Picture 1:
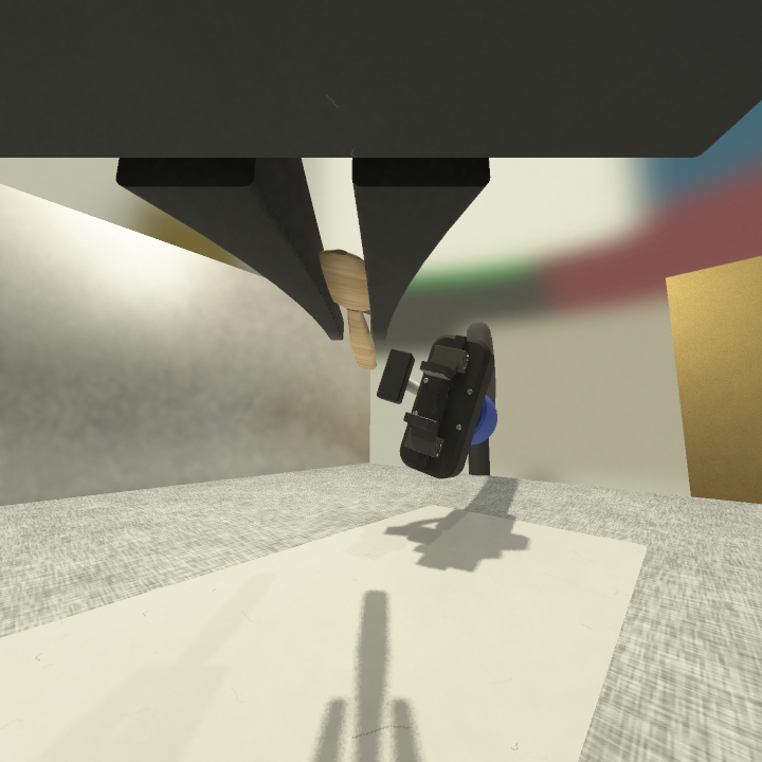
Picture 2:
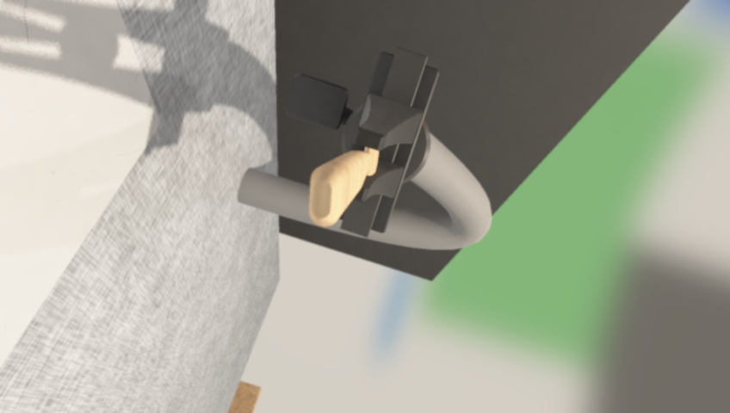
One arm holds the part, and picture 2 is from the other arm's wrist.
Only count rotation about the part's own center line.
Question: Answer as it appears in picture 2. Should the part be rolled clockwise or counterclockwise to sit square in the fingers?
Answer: clockwise
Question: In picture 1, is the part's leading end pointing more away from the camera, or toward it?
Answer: away
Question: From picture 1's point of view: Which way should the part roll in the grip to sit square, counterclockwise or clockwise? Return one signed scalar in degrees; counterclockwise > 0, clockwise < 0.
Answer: +13
